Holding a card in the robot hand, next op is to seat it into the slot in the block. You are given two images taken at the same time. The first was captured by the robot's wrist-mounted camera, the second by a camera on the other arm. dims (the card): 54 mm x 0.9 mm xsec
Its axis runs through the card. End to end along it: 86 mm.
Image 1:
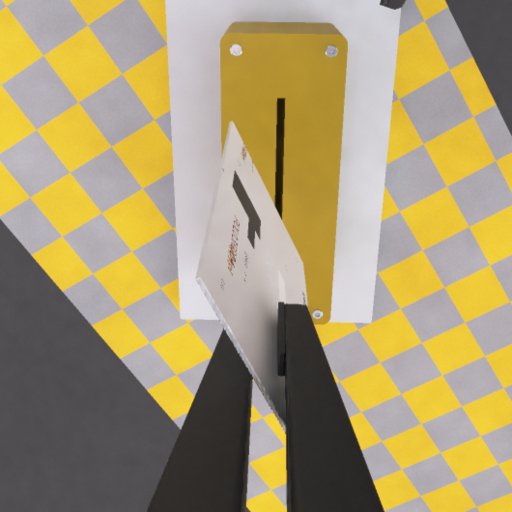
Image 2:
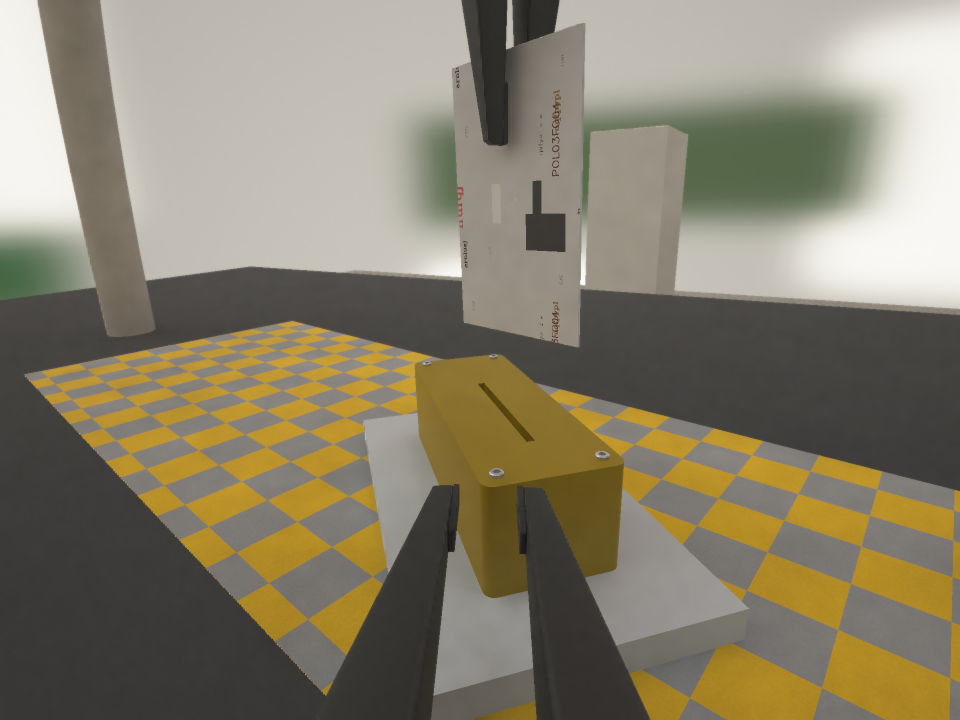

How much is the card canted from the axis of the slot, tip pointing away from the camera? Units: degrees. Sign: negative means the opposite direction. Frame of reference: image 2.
-1
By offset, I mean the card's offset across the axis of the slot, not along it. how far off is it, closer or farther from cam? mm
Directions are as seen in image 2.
closer, 1.8 mm
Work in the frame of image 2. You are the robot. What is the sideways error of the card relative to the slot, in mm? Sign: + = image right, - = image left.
+4.7 mm
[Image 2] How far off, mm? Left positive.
-4.7 mm
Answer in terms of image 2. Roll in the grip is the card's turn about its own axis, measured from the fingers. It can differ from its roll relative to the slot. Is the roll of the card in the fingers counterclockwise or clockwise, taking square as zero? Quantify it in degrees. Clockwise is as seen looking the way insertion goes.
25 deg counterclockwise
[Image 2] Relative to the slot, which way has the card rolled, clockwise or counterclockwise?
Counterclockwise
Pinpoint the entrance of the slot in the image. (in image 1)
[279, 173]
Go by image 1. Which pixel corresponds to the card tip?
[268, 195]
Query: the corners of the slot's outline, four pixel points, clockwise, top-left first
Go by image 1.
[277, 98], [285, 98], [281, 241], [274, 241]
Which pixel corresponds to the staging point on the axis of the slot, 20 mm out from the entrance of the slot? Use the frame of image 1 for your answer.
[280, 195]
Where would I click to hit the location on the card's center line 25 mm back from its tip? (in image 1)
[268, 233]
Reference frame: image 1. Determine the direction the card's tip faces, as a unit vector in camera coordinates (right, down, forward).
[0.01, -0.36, 0.93]
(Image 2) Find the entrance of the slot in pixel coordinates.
[502, 408]
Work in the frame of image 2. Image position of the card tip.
[515, 333]
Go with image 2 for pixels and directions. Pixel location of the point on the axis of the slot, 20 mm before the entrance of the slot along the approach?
[501, 355]
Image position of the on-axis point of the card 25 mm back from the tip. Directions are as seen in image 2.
[513, 259]
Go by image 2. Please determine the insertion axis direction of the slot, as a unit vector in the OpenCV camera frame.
[0.02, 0.95, 0.30]
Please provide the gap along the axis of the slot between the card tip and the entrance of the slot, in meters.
0.0281
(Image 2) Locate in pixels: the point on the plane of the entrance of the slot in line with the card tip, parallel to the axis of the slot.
[515, 410]
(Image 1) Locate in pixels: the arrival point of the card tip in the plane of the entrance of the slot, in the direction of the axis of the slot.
[269, 164]
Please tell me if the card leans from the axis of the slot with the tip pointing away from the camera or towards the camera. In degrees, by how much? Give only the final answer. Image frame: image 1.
1 deg towards
